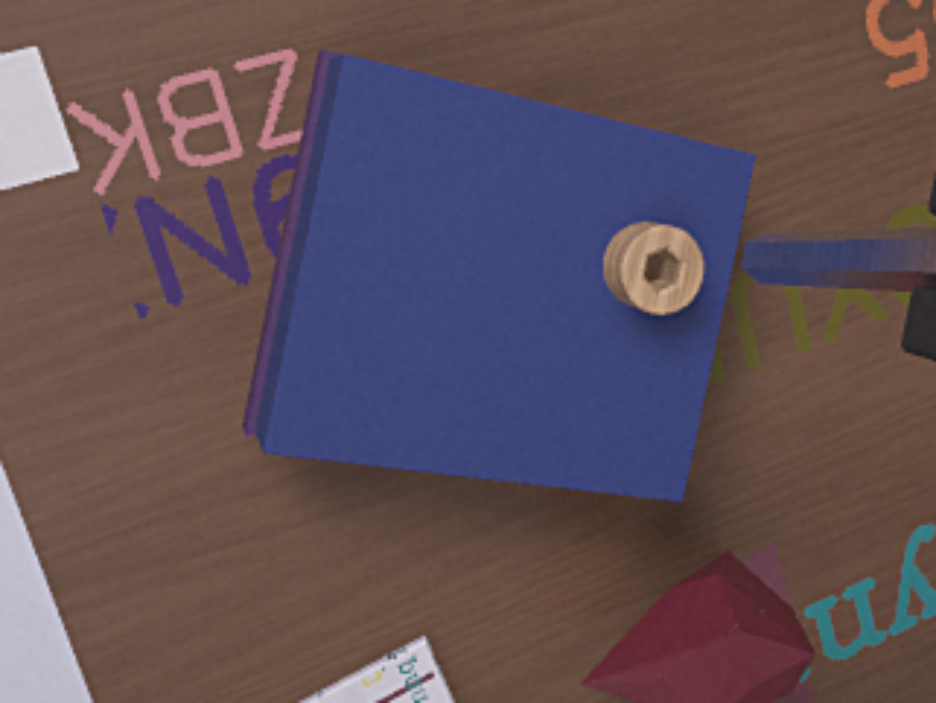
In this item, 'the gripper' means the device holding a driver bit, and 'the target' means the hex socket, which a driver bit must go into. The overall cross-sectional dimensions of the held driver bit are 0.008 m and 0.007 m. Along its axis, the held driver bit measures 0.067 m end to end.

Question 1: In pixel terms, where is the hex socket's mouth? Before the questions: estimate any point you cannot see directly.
(664,270)
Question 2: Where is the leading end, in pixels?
(762,258)
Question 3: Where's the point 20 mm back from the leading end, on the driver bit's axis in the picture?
(823,259)
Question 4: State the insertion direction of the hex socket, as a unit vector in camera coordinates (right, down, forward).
[-0.36, -0.10, 0.93]
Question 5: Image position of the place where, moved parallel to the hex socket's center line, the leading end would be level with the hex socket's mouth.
(651,234)
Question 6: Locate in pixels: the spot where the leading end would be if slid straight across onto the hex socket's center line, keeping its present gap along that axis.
(777,302)
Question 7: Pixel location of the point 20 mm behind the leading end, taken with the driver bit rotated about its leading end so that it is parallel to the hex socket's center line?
(829,273)
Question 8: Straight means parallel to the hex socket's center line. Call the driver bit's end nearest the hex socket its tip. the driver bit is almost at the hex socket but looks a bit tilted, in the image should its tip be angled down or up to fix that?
its tip should be angled up.
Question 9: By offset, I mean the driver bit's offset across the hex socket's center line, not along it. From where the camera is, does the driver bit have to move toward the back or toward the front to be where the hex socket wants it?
back
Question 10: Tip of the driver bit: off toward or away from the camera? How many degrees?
Away, 3.8°
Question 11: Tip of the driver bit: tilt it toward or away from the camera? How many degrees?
Toward, 3.8°
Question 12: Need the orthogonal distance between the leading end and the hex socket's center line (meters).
0.0077 m
